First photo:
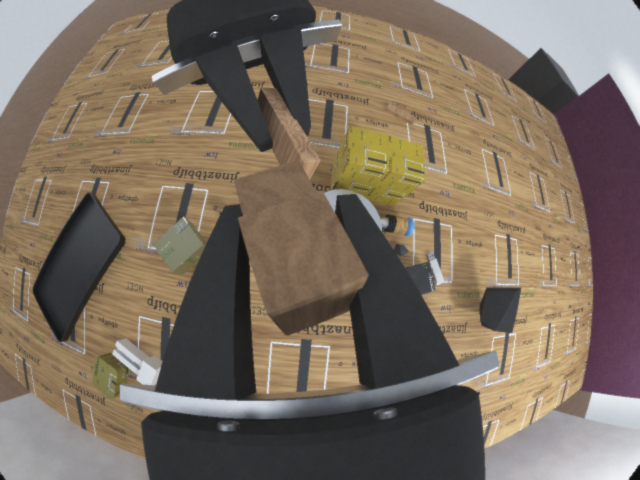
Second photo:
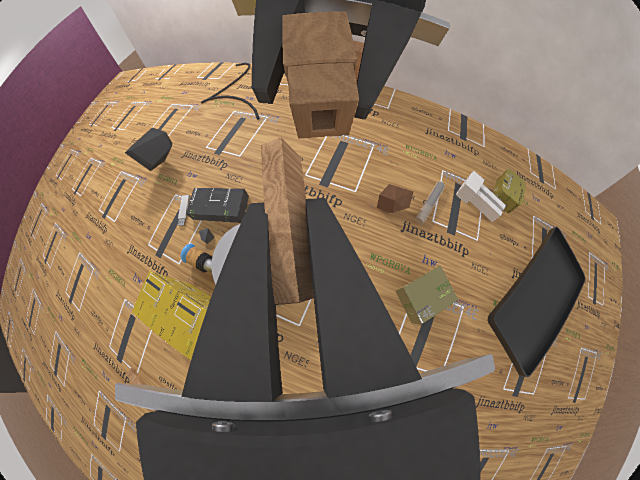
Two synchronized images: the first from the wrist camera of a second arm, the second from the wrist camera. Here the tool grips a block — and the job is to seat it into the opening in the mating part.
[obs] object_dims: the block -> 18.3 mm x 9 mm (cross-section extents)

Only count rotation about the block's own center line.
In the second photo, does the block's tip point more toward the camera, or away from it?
Away

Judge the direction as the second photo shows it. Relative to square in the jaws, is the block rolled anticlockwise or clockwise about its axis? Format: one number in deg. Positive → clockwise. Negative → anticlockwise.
-23

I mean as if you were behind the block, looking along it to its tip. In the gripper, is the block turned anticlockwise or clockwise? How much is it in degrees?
Anticlockwise, 23 degrees

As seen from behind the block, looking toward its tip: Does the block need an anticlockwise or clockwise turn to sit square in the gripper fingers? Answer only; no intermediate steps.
Clockwise
